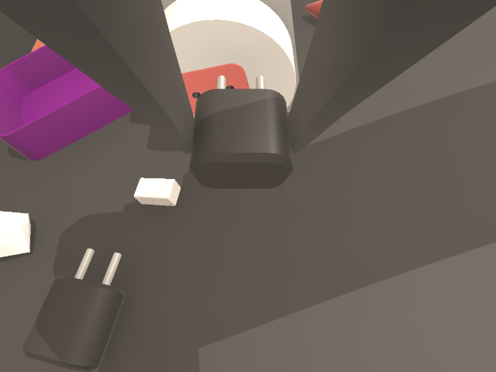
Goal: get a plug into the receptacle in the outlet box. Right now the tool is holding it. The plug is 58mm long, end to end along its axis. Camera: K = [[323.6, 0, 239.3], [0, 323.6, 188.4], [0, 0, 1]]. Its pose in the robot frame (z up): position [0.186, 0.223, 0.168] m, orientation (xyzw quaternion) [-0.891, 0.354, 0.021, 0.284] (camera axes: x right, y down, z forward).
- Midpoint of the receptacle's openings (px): (213, 92)
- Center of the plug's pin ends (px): (240, 78)
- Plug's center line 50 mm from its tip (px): (241, 159)
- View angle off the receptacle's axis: 43°
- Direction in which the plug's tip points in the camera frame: [0.00, -0.85, 0.53]
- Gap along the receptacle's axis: 6.9 mm
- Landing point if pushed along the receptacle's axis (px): (240, 69)
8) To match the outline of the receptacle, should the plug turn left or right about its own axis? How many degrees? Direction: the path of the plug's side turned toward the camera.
Left, 14°
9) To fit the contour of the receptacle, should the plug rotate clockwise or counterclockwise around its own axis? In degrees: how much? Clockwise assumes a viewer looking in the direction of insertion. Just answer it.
Counterclockwise, 14°
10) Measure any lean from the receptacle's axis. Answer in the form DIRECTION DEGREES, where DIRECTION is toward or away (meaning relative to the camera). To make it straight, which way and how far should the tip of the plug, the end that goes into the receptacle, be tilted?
toward 2
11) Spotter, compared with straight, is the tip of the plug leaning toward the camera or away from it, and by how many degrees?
Away from the camera, 2°
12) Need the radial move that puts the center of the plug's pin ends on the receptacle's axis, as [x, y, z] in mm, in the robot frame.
[-14.0, 11.7, -11.4]
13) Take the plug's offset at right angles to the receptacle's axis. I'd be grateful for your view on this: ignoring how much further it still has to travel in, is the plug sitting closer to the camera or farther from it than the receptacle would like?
closer
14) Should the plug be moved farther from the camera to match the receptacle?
Yes
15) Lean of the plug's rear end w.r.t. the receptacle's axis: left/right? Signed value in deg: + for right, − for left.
0
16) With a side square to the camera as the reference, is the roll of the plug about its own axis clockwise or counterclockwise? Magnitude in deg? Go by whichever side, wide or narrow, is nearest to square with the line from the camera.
0°
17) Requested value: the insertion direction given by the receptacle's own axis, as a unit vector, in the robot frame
[0.64, 0.77, 0.00]
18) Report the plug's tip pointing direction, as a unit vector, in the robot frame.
[0.63, 0.77, -0.03]
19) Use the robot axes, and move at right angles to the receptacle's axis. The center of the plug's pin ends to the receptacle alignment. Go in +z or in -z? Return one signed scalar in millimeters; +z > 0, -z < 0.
-11.4
